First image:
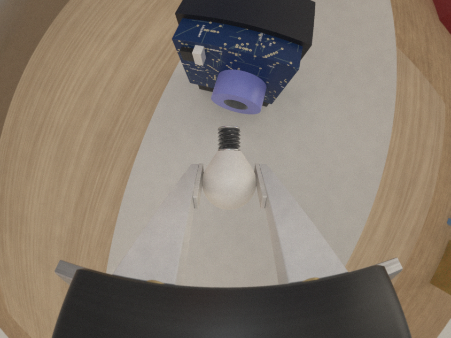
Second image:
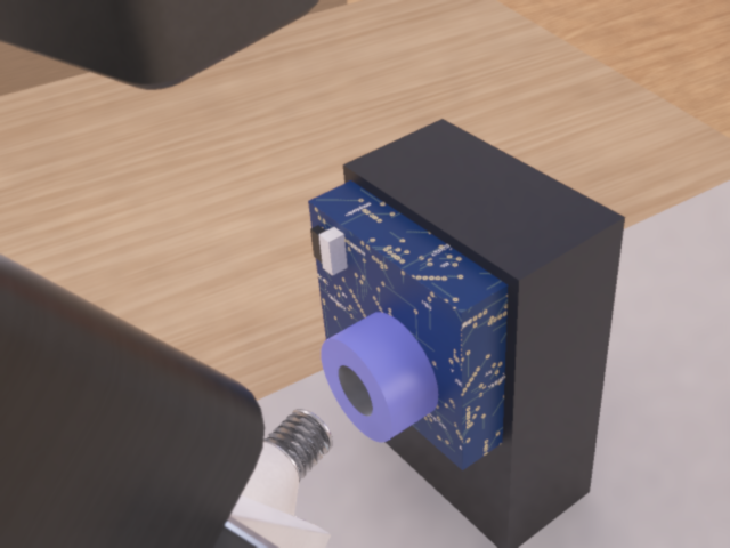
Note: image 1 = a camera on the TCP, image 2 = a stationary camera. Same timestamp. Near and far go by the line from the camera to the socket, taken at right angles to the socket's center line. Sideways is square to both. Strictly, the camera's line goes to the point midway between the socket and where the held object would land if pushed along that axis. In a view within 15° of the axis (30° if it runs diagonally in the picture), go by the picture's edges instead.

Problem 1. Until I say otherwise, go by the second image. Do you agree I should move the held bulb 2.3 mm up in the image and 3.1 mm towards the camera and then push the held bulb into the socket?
Not yet. Swing the held bulb's back end 12° up in the image and 10° away from the camera, pivoting on its leading end. Then make that move, and slide it straight in.
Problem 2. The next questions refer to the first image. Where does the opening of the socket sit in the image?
(235, 104)
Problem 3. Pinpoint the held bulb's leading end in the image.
(229, 127)
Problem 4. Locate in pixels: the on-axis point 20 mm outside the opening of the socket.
(225, 142)
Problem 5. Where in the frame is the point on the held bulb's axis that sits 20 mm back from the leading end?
(229, 167)
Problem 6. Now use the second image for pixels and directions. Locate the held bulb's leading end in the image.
(313, 428)
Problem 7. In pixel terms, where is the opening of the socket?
(355, 390)
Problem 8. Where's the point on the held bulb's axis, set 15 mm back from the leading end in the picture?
(267, 474)
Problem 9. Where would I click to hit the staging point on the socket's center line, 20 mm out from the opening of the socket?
(279, 436)
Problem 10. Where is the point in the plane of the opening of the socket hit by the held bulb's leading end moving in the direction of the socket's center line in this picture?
(356, 402)
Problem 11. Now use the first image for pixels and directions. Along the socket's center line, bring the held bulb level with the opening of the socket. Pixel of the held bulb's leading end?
(235, 106)
